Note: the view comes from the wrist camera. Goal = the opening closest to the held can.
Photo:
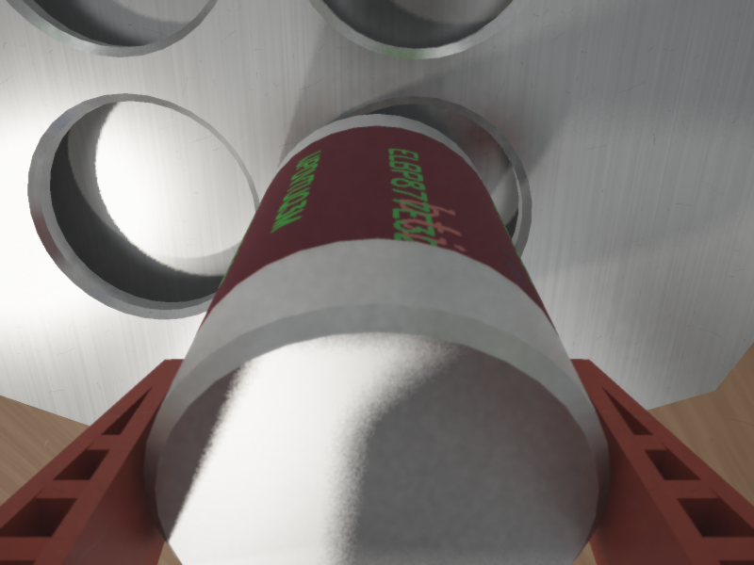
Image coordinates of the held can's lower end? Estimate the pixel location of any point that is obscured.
(376, 225)
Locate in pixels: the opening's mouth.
(411, 219)
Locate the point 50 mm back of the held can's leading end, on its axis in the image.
(376, 338)
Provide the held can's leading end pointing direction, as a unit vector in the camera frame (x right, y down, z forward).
[0.00, -0.47, 0.88]
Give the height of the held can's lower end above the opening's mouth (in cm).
0.4 cm
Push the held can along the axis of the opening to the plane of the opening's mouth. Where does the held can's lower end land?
(377, 220)
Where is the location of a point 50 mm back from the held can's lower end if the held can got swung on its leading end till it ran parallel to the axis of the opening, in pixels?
(365, 319)
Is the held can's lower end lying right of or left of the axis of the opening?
left
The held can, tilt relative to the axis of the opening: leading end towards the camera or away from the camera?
towards
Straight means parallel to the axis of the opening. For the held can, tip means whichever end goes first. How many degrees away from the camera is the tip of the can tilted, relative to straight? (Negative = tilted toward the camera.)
-4°
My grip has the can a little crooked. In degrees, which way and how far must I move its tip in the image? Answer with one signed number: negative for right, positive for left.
-2°
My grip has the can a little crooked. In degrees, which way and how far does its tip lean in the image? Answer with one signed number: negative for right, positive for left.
2°
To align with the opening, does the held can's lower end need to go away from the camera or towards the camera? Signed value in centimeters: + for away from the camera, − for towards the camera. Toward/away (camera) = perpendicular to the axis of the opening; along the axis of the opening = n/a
0.0
